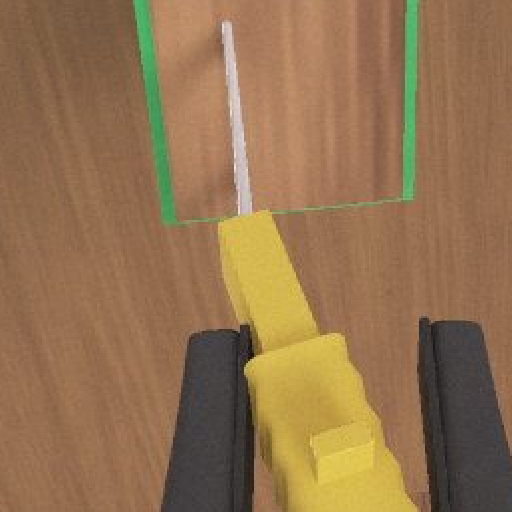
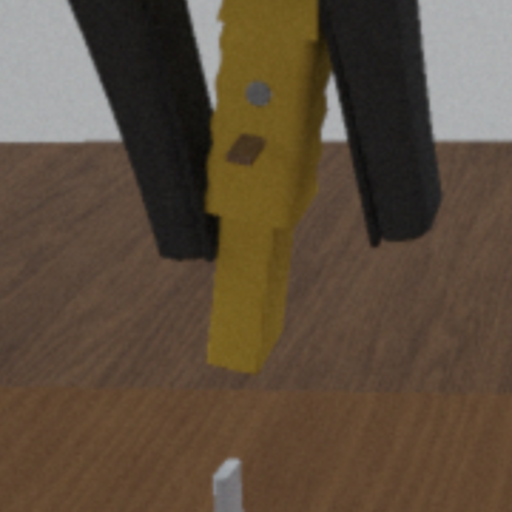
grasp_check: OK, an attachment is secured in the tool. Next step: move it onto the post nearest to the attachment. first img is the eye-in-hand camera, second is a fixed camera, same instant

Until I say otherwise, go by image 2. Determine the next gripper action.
Swing the attachment's rear end 8° to the left and 13° away from the viewer, pivoting on its leading end. Shift the attachment 2.5 mm to the left and 8.9 mm toward the viewer. Then push it straight on.
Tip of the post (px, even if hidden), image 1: (250, 250)
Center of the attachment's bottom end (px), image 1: (245, 242)
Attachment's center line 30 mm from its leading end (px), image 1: (339, 493)
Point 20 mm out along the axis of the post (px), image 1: (263, 377)
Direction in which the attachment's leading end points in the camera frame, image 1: [-0.34, -0.61, 0.72]
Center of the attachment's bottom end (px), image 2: (244, 348)
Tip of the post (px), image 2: (226, 469)
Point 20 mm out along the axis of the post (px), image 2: (216, 278)
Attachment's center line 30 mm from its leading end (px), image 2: (273, 89)
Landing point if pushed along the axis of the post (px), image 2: (249, 433)
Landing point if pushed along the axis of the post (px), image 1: (239, 190)
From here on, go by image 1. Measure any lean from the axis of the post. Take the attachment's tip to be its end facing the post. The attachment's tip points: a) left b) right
a
